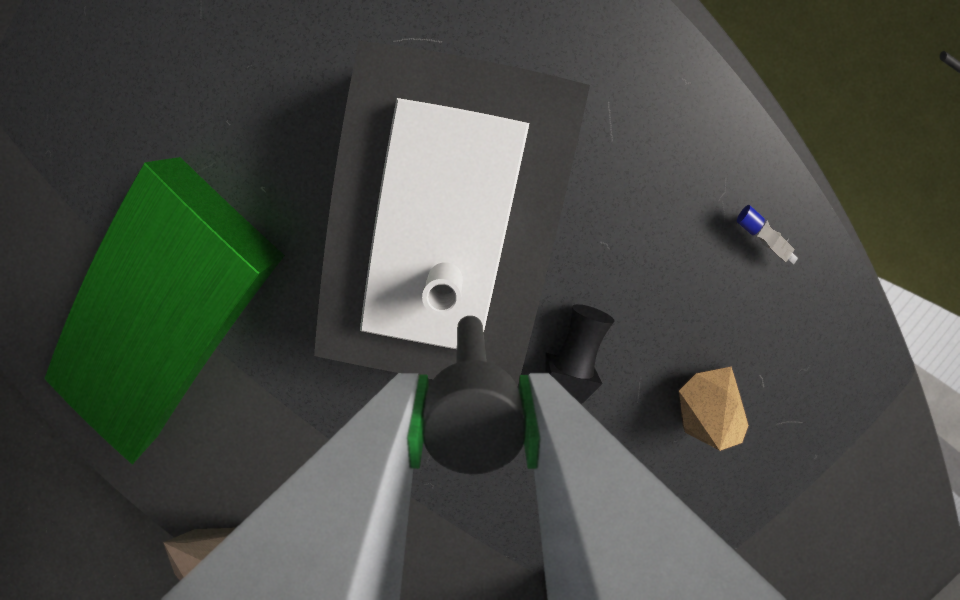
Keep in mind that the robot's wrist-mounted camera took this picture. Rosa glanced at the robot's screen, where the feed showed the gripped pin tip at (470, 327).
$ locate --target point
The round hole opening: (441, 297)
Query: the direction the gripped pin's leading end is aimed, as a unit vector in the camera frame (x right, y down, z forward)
[-0.03, -0.32, 0.95]

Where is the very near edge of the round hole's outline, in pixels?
(442, 284)

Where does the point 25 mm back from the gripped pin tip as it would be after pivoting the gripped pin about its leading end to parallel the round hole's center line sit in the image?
(469, 367)

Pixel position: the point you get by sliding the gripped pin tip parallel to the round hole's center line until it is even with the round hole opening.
(470, 296)

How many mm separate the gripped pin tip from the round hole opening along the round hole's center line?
27.2 mm

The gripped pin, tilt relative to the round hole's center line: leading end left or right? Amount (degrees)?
left, 1°

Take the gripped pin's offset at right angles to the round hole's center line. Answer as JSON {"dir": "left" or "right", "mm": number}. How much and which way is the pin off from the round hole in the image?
{"dir": "right", "mm": 9.4}

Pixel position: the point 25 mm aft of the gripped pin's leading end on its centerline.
(471, 368)

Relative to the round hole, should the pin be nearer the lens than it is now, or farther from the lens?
Farther

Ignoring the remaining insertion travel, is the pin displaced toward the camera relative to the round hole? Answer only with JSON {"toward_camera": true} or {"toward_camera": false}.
{"toward_camera": true}

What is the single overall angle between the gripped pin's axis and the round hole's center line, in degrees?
1°
